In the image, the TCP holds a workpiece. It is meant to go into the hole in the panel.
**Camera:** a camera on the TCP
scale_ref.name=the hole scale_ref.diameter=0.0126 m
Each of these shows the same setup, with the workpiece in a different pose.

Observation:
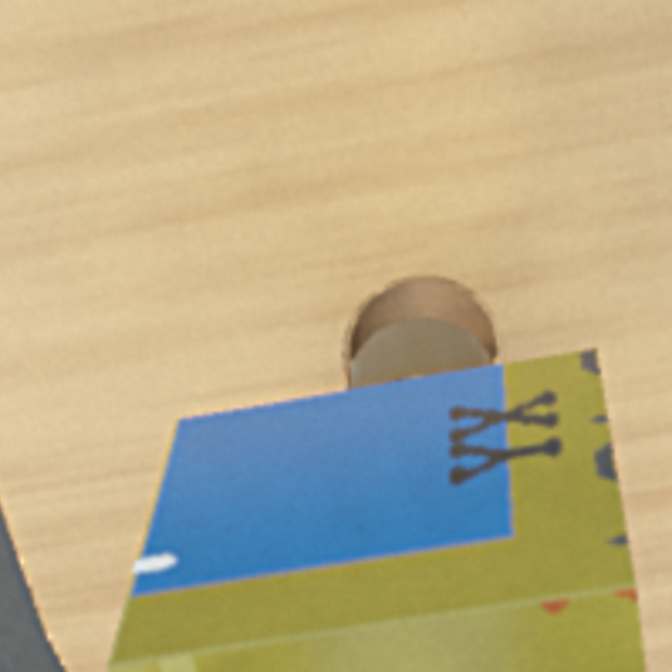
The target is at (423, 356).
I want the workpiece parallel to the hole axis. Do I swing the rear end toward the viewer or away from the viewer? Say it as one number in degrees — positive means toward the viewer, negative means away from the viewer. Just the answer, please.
0
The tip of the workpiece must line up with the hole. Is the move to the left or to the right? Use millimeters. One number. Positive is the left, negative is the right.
0.0
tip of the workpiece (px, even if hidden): (422, 388)
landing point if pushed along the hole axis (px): (423, 355)

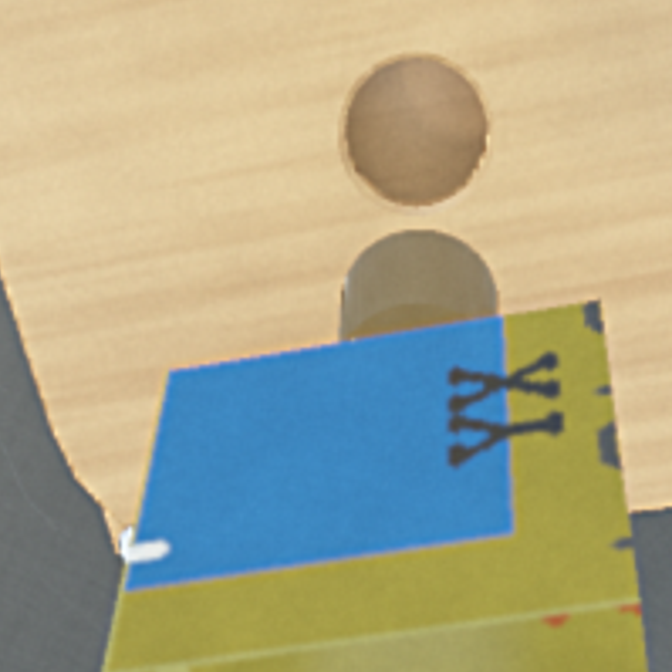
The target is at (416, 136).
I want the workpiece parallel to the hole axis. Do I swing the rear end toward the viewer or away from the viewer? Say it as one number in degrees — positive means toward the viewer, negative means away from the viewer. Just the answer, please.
7
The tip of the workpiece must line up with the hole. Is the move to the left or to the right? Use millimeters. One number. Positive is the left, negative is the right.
0.8
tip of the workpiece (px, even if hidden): (419, 300)
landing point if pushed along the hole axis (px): (422, 197)

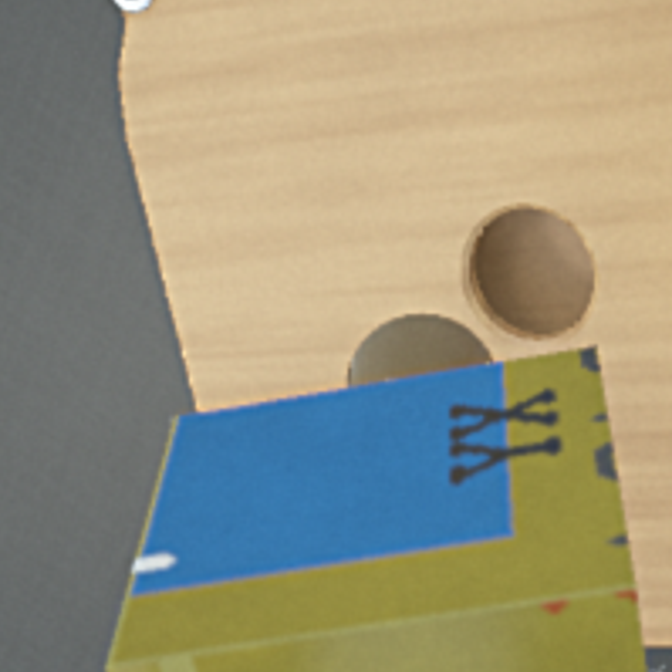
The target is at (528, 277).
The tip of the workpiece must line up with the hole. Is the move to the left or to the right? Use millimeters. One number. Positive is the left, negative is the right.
1.2
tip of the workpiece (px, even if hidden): (422, 384)
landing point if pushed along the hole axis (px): (541, 258)

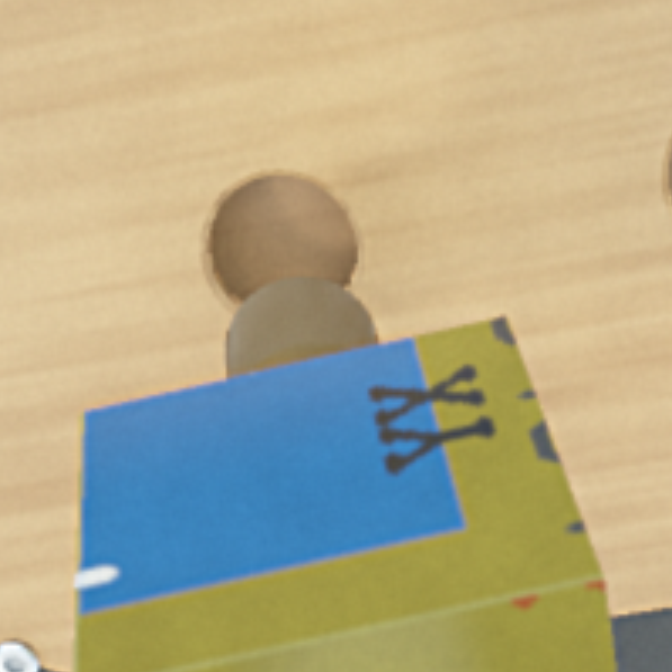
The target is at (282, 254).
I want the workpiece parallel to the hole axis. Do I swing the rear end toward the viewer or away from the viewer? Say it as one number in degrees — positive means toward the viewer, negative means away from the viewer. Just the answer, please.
1
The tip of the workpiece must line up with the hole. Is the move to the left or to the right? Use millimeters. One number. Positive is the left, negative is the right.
2.9
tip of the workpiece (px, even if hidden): (301, 348)
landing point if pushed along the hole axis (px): (309, 295)

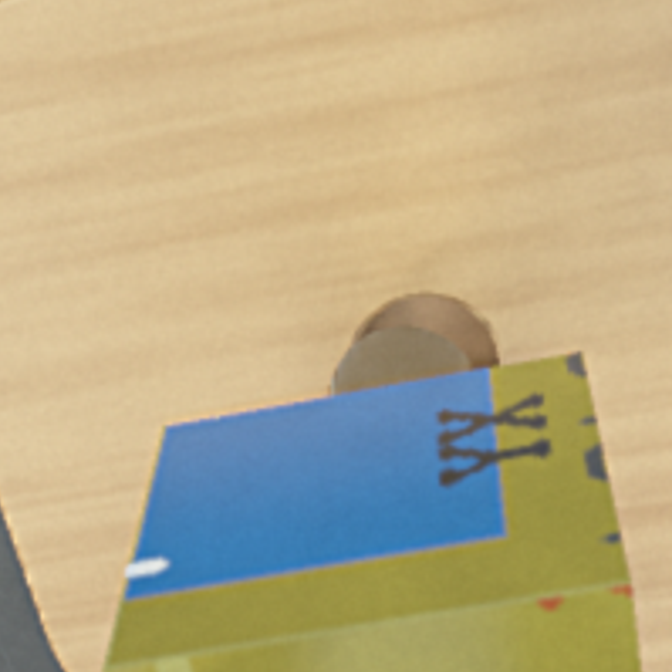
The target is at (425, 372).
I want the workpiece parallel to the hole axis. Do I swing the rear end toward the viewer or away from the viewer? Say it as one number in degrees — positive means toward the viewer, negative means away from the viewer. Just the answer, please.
-1
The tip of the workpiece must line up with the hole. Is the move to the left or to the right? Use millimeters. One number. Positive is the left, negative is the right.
-1.7
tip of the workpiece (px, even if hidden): (404, 397)
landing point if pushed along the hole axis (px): (405, 362)

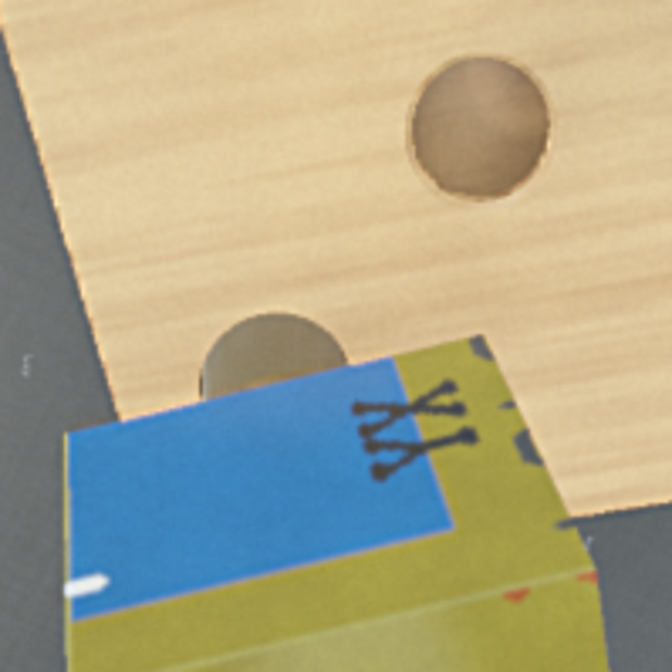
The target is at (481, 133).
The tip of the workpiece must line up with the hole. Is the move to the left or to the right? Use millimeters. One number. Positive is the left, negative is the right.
-15.9
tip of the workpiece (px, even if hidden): (275, 383)
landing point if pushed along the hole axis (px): (299, 251)

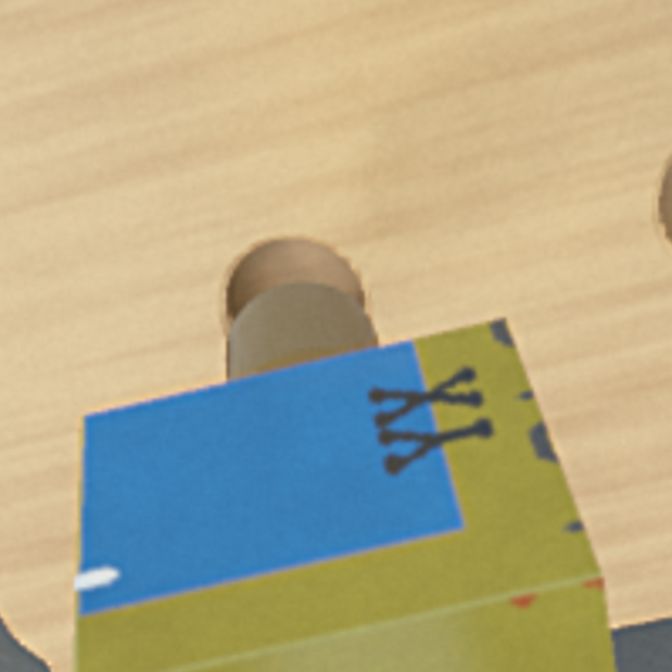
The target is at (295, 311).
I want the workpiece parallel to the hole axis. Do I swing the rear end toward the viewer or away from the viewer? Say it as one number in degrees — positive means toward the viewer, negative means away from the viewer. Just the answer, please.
-3
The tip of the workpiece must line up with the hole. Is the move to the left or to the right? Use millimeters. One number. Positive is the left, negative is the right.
1.3
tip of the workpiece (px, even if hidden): (302, 353)
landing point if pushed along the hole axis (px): (320, 271)

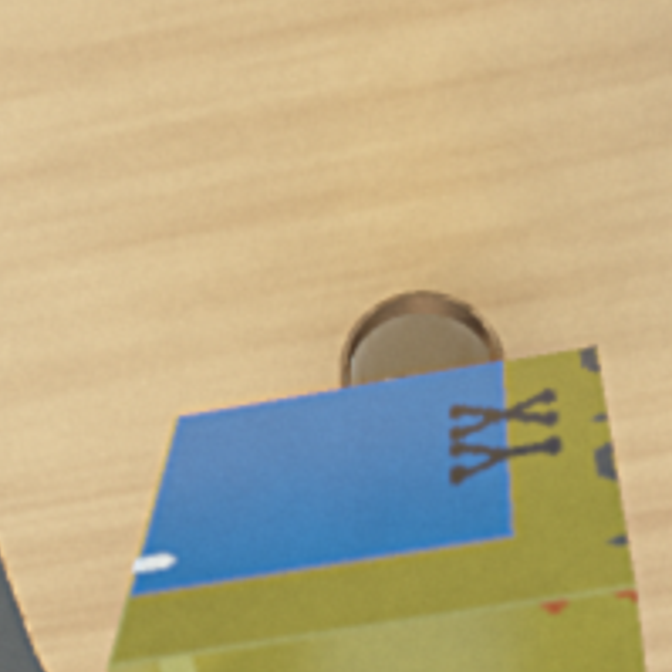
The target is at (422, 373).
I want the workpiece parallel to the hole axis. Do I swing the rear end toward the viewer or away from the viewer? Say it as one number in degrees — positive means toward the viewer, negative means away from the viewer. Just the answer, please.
0
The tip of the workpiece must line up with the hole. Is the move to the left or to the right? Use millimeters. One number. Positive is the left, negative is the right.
0.0
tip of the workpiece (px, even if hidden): (422, 384)
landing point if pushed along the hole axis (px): (422, 373)
